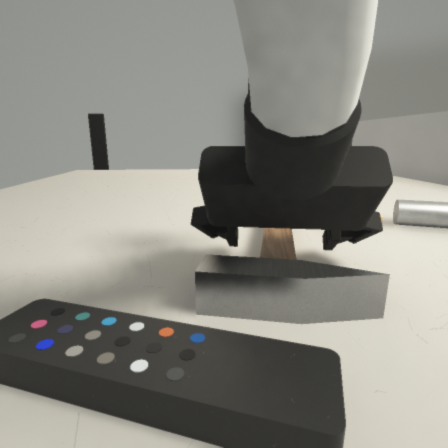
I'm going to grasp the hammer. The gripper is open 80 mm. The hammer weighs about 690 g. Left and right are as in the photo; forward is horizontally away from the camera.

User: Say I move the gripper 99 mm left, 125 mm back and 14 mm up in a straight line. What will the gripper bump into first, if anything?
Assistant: The hammer
